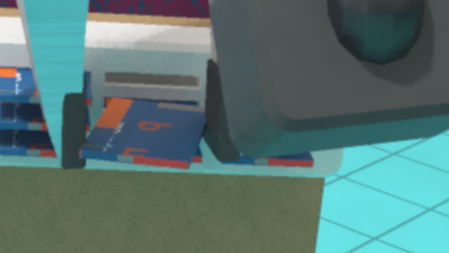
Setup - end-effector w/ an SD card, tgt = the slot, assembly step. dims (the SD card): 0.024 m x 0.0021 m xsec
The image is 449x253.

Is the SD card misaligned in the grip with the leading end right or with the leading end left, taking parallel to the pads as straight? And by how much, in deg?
Right, 23°

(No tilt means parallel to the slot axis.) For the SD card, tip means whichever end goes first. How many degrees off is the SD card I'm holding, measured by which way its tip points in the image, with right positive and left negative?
17°

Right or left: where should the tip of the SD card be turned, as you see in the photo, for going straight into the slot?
left

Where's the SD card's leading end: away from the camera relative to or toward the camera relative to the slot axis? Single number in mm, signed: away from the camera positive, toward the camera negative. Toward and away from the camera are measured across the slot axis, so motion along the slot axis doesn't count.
-6.1

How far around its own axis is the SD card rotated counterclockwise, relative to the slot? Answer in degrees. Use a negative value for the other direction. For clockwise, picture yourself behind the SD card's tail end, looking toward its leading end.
3
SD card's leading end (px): (162, 106)
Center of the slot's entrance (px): (153, 80)
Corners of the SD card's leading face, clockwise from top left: (112, 97), (212, 107), (212, 115), (112, 105)
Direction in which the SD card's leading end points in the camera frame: [0.18, -0.33, 0.93]
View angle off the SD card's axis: 24°
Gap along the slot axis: 36.4 mm
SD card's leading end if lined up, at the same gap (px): (167, 129)
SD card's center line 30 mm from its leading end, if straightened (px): (175, 153)
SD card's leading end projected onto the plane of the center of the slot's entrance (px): (148, 58)
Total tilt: 17°
